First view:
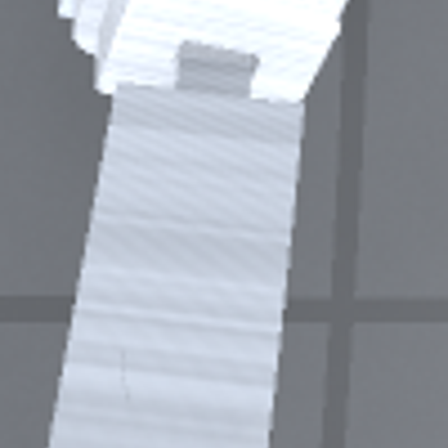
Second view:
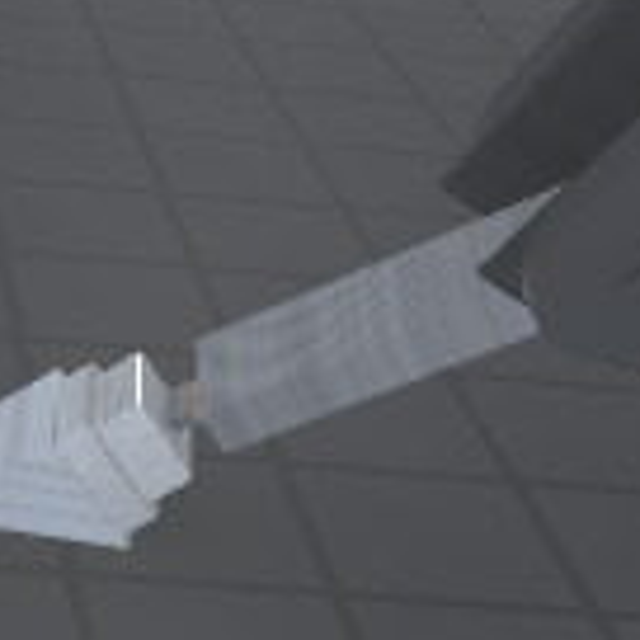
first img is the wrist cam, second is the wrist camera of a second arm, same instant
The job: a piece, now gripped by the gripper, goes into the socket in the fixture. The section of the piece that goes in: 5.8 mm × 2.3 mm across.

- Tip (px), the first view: x=215, y=67
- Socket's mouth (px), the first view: x=216, y=61
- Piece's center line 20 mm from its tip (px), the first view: x=184, y=285
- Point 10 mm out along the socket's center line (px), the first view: x=220, y=158
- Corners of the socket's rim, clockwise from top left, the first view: x=181, y=39, x=262, y=56, x=249, y=82, x=170, y=66
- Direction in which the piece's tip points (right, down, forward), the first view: [0.16, -0.83, 0.53]
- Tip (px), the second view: x=170, y=412
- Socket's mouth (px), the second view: x=166, y=413
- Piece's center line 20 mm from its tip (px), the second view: x=321, y=351
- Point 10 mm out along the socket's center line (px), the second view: x=235, y=373
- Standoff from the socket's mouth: 1 mm
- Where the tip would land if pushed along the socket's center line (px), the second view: x=166, y=414
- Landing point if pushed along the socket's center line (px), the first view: x=215, y=62
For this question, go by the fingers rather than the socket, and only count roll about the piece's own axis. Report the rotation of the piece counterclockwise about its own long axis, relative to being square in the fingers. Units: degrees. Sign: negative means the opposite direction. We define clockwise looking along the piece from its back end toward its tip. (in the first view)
0
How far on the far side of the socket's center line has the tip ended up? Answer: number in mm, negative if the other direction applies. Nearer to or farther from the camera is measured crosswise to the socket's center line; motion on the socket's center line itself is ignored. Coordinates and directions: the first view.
0
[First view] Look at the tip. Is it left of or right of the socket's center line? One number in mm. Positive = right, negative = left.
0
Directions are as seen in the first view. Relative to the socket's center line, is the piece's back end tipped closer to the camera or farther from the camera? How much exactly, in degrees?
4 degrees farther
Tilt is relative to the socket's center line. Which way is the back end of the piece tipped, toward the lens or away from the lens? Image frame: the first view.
Away from the lens
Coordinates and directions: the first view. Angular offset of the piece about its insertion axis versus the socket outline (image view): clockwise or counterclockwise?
counterclockwise
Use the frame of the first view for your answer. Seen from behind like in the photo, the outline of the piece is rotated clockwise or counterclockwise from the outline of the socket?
counterclockwise
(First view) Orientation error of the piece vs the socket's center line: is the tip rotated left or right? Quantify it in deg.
8 degrees right
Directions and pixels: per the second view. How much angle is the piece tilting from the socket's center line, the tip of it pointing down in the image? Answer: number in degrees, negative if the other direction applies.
-8
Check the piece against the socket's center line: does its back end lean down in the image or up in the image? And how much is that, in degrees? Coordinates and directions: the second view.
8 degrees down
